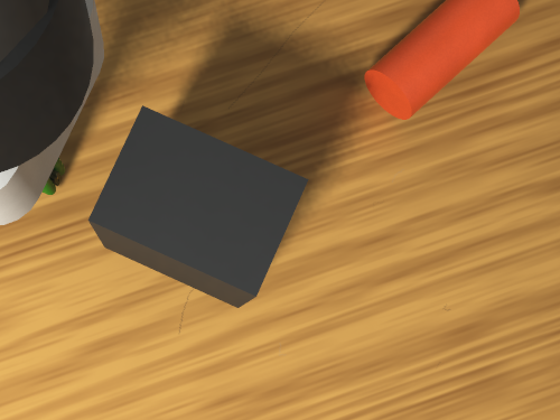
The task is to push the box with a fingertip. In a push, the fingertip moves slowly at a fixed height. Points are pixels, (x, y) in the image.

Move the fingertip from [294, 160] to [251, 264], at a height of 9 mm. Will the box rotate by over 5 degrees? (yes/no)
yes
